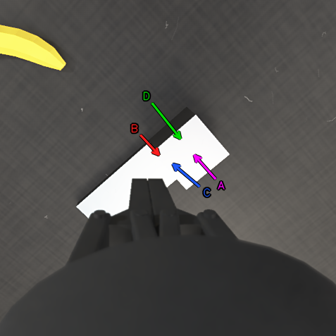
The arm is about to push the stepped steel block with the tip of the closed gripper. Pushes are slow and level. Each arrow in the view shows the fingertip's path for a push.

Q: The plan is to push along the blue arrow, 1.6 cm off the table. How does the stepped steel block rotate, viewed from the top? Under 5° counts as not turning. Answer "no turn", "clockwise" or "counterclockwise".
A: no turn
